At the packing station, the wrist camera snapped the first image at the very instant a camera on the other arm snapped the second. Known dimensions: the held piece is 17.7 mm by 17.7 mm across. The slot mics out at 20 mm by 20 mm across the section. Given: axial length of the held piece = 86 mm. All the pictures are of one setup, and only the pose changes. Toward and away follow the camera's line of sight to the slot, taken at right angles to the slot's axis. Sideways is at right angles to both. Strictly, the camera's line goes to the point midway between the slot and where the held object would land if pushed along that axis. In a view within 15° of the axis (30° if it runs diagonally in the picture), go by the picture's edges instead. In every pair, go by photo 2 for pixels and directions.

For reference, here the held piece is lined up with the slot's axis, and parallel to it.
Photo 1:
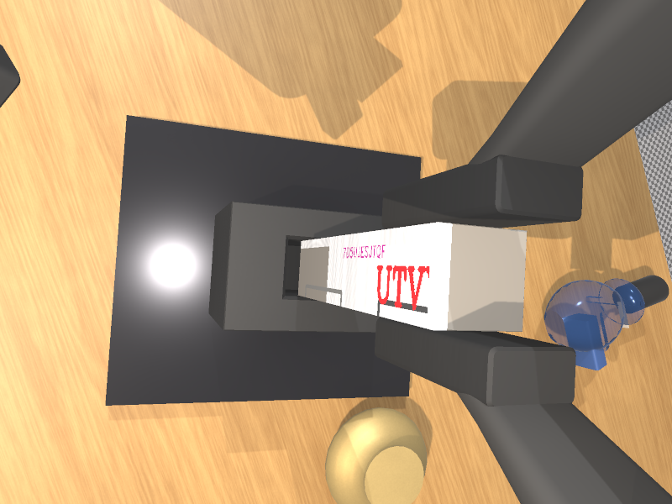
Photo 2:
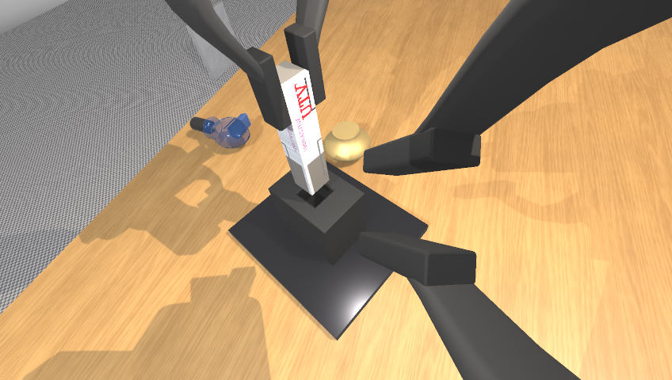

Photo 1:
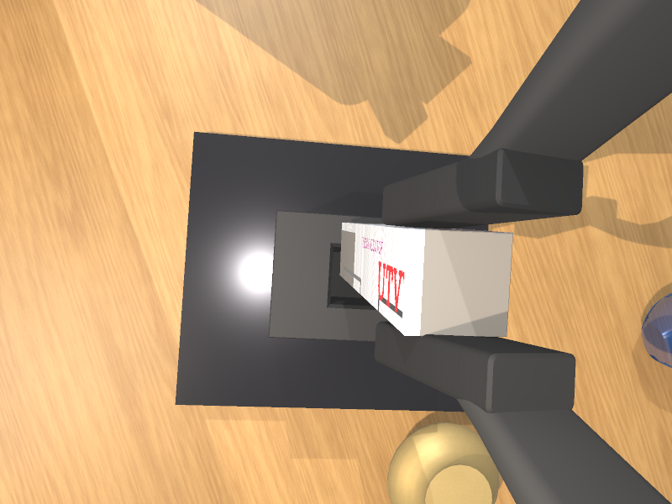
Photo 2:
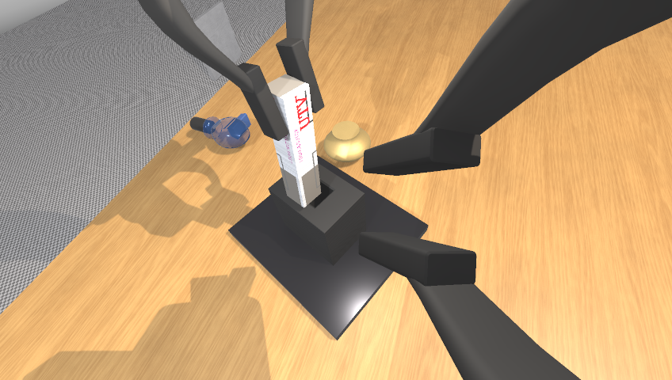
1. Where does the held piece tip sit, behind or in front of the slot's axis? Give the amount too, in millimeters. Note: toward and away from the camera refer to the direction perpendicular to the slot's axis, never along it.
In front, 4 mm
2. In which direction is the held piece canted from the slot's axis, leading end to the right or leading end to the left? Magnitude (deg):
Left, 5 deg
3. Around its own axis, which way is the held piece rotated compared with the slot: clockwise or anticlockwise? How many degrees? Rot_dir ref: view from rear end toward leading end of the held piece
Anticlockwise, 2 deg
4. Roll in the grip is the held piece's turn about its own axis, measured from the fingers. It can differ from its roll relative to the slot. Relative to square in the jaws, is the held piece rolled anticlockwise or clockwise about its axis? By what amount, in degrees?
Anticlockwise, 2 deg
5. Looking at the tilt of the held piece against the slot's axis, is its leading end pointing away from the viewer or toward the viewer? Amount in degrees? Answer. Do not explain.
Toward, 3 deg
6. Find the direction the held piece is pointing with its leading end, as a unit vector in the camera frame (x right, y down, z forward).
[0.04, 0.66, 0.75]

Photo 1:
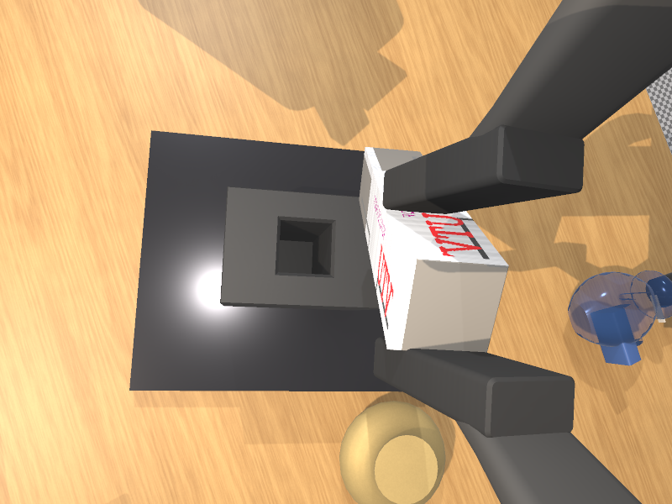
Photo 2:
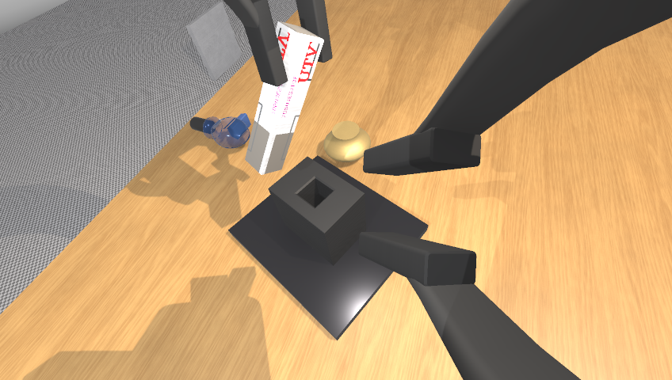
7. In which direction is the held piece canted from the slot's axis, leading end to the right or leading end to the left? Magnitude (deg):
Left, 31 deg
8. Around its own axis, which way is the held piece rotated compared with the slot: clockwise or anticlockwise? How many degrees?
0 deg
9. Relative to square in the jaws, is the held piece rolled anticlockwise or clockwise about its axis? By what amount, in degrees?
Clockwise, 1 deg
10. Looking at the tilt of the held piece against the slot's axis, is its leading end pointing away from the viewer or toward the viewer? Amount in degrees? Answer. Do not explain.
Toward, 8 deg
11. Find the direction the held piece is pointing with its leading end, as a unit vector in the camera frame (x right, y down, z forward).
[-0.36, 0.76, 0.54]

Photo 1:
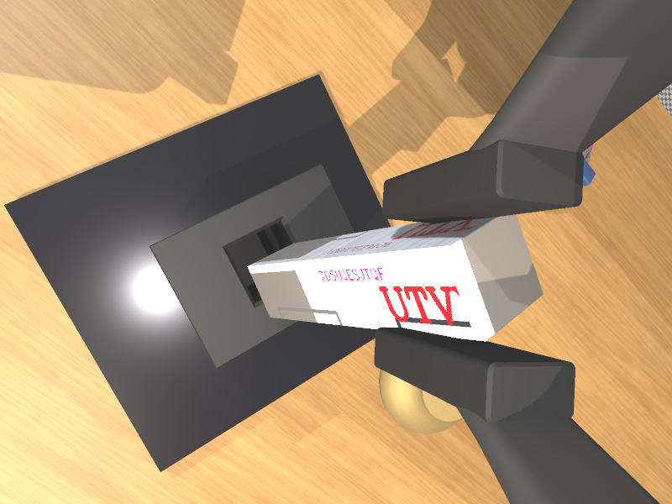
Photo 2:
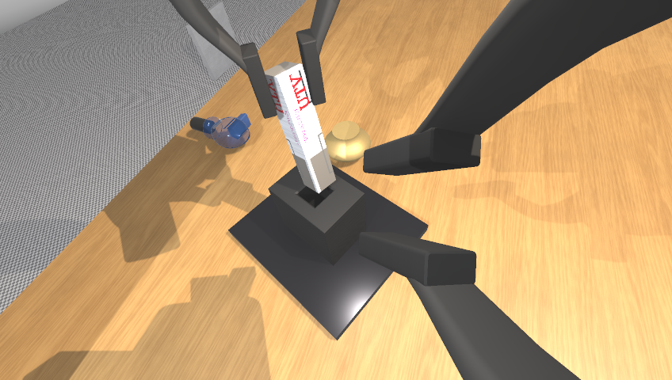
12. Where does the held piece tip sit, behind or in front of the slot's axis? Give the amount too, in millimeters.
Behind, 4 mm
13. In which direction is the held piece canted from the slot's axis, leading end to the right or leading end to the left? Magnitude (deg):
Right, 4 deg
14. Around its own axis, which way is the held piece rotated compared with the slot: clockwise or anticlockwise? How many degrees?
Clockwise, 3 deg
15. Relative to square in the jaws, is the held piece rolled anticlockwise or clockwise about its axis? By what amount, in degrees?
Anticlockwise, 28 deg
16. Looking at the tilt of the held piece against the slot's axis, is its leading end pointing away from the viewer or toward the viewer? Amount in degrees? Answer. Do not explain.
Toward, 13 deg
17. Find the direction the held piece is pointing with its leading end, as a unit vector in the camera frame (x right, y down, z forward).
[0.22, 0.73, 0.65]
